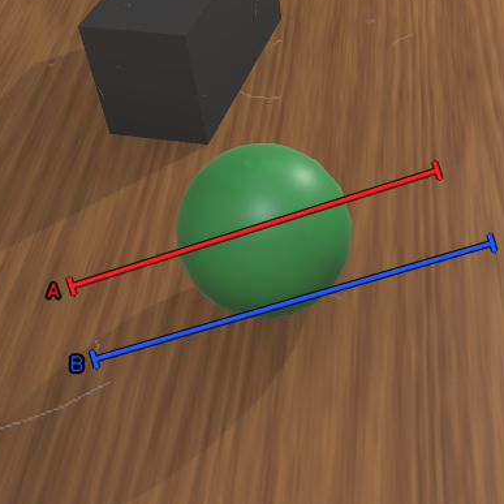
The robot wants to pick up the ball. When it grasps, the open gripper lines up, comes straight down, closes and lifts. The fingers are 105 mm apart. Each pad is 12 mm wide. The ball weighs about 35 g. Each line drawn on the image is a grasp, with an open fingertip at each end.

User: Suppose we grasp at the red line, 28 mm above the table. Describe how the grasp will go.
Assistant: It's held firmly, and lifts cleanly.
